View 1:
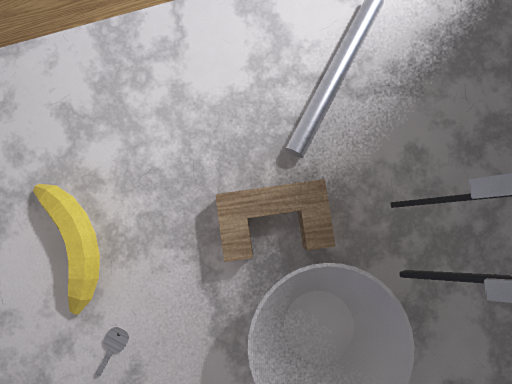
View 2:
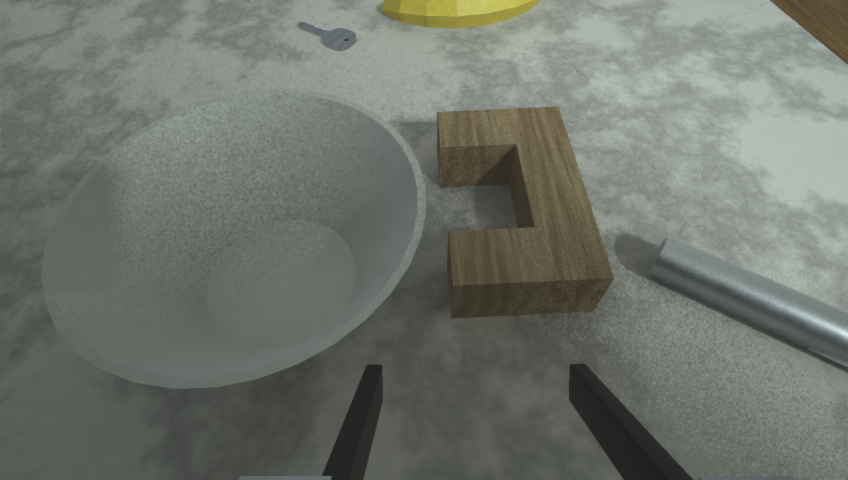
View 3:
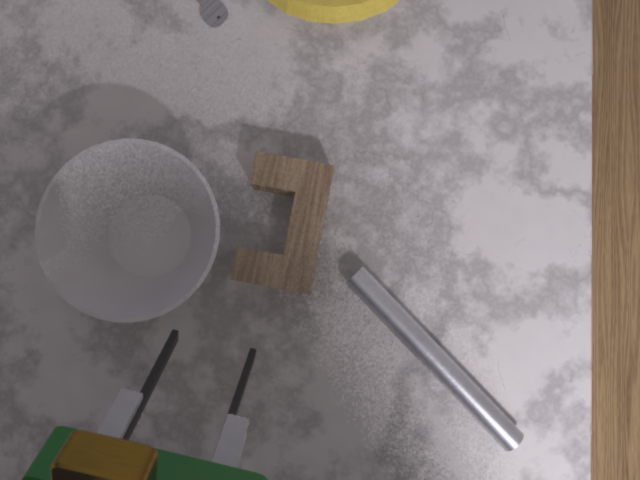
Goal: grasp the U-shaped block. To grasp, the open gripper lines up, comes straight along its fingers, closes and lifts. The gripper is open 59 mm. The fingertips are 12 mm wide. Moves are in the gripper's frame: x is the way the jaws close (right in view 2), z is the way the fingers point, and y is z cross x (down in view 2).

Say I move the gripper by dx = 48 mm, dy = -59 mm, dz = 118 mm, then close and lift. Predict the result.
It's held firmly, and lifts cleanly.
